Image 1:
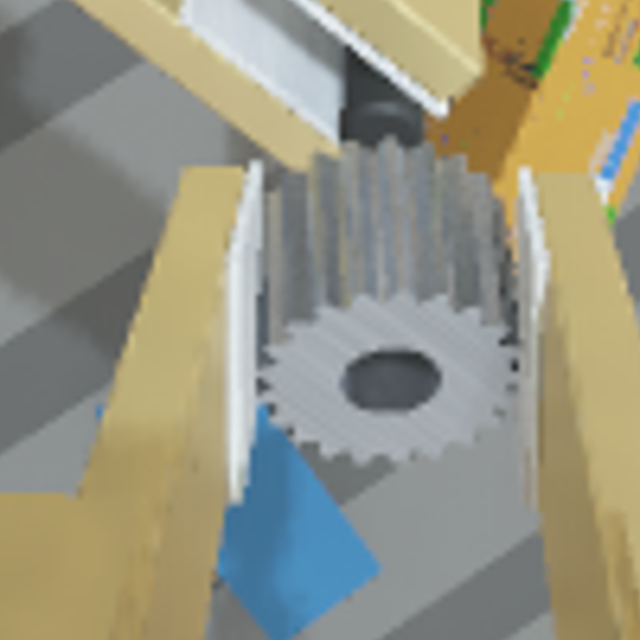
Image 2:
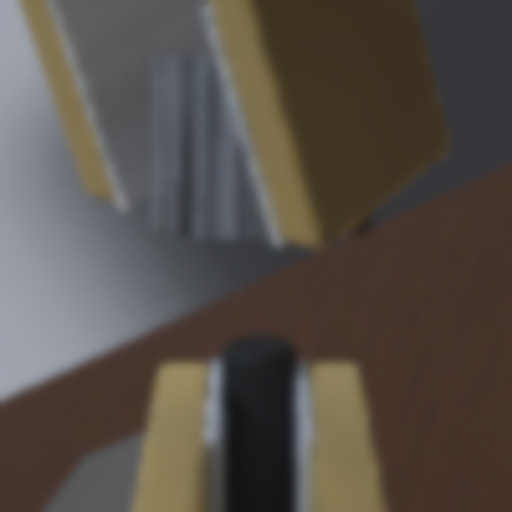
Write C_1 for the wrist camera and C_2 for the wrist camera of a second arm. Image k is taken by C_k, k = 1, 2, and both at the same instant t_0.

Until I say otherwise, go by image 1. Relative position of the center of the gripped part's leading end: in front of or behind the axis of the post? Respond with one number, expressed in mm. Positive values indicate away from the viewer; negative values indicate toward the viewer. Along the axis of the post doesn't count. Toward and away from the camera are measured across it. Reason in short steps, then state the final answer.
Image 1: leading end at (379, 229), post at (382, 141)
Image 2: leading end at (260, 228), post at (259, 344)
Let g be the gap along the axis, d the offset away from image 1's camera, and s the offset to the right in image 1
s ≈ 0.0 mm
In image 1 it looks 7.7 mm out along the axis: 0.61 g + 0.79 d = 7.7
In image 2 it looks 11.8 mm out along the axis: 0.96 g + 0.2 d + 0.21 s = 11.8
Solving: g = 12.2 mm, d = 0.3 mm
=> +0.3
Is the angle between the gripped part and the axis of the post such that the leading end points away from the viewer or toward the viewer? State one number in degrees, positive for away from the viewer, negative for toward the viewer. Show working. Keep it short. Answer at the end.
Leading end at (379, 229)
10 mm back along its center line: (386, 314)
If it were straight, that would be at (377, 305)
The difference has a component of 9.0 px away from the viewer
At about 8.74 px/mm, that's 9.0 / 8.74 = 1.0 mm
Its tail end leans asin(1.0 / 10) = 6° that way, so its leading end points toward the viewer
=> -6
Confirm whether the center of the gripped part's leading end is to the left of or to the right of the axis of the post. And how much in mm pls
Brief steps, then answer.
Leading end at (379, 229), post at (382, 141)
Gap along the axis ≈ 12.3 mm
Pushed straight on, it lands at (382, 143)
Its miss has a component of 0.2 px to the left
Scale that way ≈ 10.85 px/mm
Offset = 0.2 / 10.85 = 0.0 mm
=> 0.0 mm
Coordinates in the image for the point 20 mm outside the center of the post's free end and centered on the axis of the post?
(378, 285)
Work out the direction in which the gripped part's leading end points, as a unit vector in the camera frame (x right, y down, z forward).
[-0.06, -0.66, 0.75]
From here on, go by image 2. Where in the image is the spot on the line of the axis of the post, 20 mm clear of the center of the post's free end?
(259, 154)
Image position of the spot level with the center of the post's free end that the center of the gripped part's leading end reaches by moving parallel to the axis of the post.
(260, 343)
